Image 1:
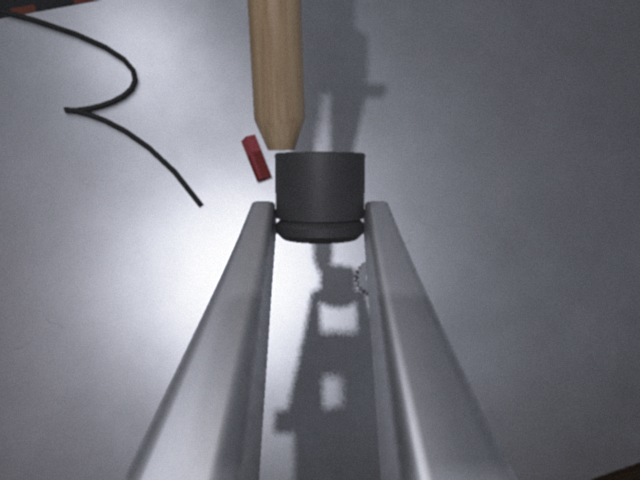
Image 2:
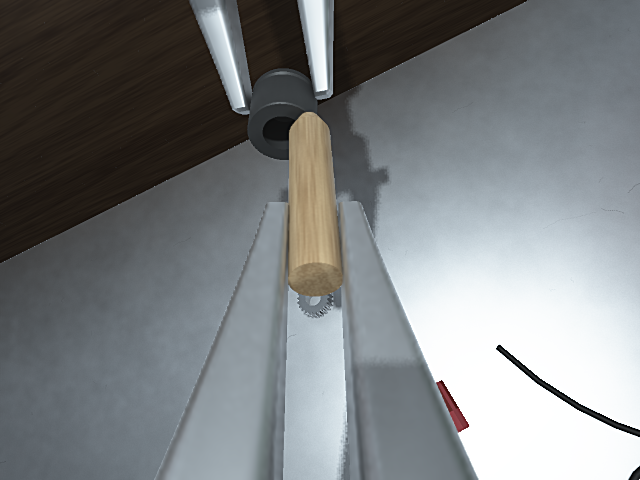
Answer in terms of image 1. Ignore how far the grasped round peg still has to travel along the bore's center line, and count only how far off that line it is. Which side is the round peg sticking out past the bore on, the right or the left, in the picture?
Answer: left
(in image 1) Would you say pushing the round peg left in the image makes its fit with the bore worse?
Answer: Yes
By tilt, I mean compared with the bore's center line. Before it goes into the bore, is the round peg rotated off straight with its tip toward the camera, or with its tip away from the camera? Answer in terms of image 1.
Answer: It's rotated with its tip away from the camera.
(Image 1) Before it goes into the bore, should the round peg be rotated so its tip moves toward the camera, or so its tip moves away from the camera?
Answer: It should be rotated so its tip moves toward the camera.
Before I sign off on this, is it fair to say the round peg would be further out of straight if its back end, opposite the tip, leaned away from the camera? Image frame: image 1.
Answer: No
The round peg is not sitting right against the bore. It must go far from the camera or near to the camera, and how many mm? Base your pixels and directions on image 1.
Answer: Far from the camera, by 3 mm.
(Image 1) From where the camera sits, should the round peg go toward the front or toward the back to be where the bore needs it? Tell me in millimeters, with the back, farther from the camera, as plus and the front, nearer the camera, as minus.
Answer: +3 mm
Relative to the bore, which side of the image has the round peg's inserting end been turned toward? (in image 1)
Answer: Right
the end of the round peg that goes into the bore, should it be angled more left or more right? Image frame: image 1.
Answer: left
